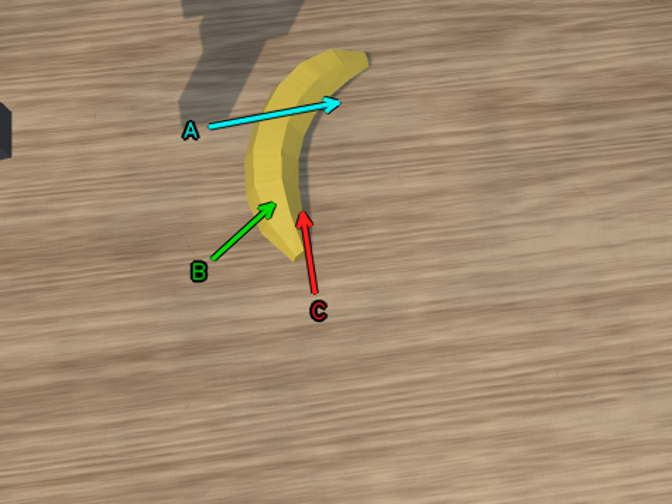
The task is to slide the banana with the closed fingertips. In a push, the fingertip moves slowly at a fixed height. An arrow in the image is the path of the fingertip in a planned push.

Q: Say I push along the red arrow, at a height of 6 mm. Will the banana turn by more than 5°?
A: No
